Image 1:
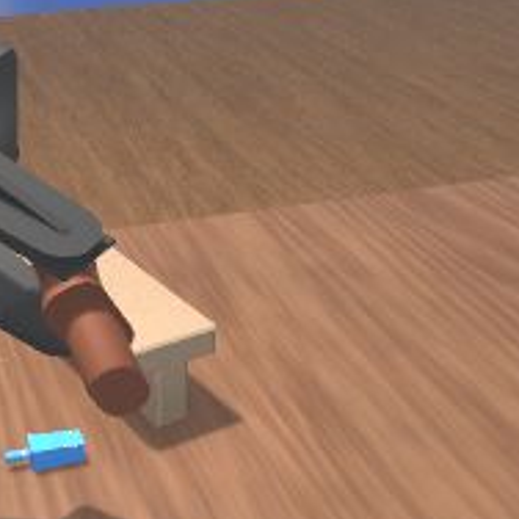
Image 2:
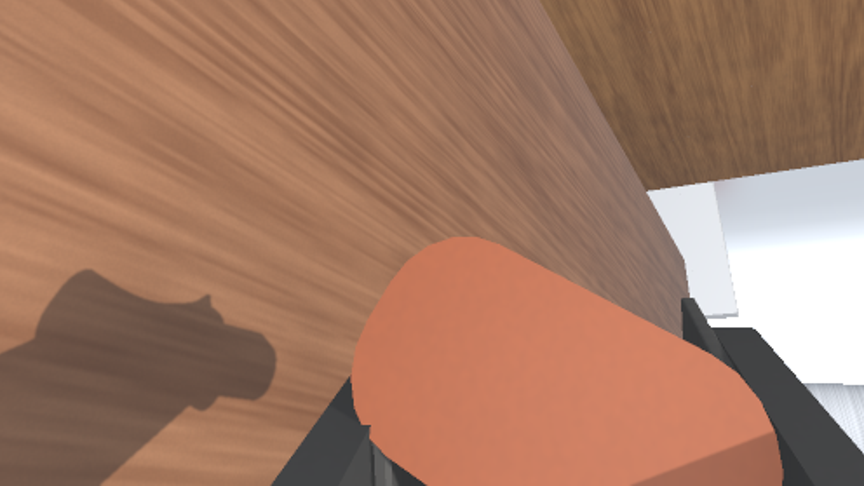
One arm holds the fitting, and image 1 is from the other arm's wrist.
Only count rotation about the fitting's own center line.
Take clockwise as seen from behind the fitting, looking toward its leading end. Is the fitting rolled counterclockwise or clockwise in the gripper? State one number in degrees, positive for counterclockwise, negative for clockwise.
-29

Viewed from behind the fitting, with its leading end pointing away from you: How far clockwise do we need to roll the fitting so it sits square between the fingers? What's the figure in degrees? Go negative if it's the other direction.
-29

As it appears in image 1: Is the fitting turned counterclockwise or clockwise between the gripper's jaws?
counterclockwise

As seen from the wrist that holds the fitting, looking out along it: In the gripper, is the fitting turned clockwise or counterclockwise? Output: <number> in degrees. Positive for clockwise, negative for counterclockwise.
29

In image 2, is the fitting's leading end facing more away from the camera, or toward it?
away
